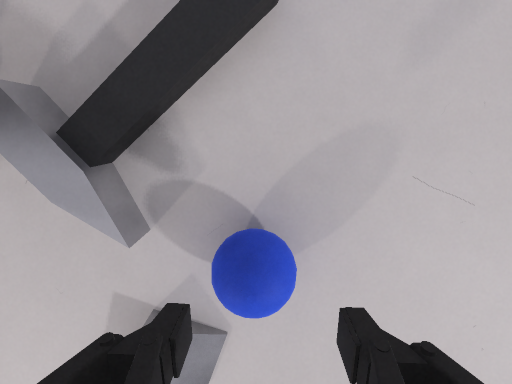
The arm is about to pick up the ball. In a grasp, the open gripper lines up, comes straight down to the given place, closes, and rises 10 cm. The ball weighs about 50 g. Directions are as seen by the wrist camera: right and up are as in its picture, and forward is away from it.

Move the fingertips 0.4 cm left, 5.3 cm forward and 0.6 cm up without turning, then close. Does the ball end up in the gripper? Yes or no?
Yes

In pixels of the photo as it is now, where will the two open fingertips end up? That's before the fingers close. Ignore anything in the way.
(206, 269) and (304, 271)

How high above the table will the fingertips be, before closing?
2.6 cm

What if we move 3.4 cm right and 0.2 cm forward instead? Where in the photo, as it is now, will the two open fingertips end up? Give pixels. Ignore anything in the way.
(269, 318) and (414, 321)

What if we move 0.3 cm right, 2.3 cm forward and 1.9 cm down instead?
(208, 332) and (328, 336)
